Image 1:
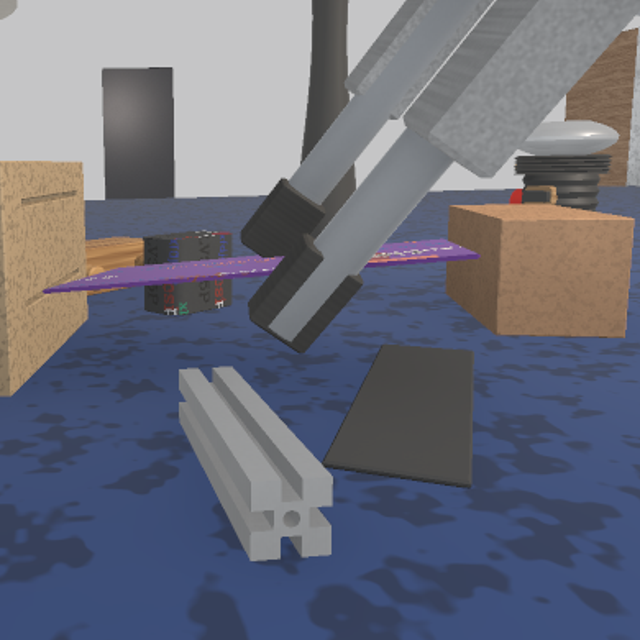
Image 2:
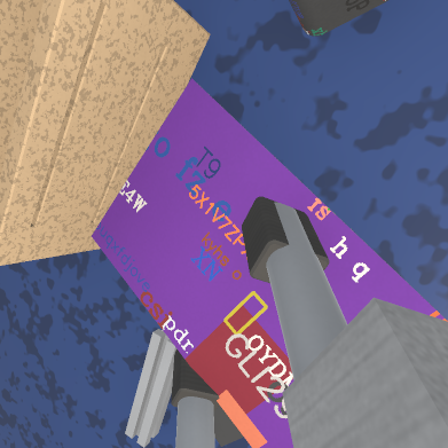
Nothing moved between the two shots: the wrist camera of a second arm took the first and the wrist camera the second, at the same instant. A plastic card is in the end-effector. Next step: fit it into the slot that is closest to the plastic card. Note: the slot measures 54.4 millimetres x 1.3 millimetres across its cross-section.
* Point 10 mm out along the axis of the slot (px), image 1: (95, 285)
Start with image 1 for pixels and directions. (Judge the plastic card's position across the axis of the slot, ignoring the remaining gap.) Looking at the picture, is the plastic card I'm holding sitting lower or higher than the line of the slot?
higher
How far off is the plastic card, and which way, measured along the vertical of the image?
2 mm toward the top
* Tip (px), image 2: (136, 166)
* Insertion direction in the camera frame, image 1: [-0.99, 0.00, 0.15]
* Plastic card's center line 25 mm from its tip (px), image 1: (183, 270)
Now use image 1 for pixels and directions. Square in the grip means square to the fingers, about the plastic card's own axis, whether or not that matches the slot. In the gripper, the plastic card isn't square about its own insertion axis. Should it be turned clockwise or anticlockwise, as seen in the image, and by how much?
anticlockwise, 15°
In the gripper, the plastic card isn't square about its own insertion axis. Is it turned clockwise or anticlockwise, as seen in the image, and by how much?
clockwise, 15°
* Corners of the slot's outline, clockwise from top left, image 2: (162, 49), (164, 51), (95, 220), (92, 220)
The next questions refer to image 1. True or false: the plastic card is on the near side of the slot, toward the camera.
True
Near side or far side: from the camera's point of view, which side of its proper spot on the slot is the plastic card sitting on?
Near side
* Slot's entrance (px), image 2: (124, 145)
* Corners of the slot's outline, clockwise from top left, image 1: (27, 301), (79, 268), (79, 273), (27, 307)
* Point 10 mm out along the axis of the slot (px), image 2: (148, 163)
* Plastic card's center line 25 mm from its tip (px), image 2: (189, 227)
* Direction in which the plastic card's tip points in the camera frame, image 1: [-0.95, 0.08, 0.29]
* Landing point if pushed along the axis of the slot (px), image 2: (116, 151)
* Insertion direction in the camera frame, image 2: [-0.74, -0.63, 0.24]
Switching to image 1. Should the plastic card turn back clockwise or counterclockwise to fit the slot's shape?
counterclockwise
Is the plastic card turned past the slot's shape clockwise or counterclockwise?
clockwise
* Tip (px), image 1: (85, 279)
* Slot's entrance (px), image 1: (57, 285)
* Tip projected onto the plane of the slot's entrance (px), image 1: (54, 279)
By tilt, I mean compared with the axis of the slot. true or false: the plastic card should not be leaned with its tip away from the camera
true
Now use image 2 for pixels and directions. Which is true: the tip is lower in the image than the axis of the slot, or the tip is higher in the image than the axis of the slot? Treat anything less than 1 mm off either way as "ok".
Lower
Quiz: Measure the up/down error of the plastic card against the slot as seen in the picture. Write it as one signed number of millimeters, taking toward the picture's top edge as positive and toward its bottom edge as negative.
-3 mm
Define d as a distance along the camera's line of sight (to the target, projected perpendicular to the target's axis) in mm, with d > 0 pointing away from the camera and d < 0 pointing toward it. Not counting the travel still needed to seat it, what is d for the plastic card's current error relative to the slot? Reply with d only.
-1
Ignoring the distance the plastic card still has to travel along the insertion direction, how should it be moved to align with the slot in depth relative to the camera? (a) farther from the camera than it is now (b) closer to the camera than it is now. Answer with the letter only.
a
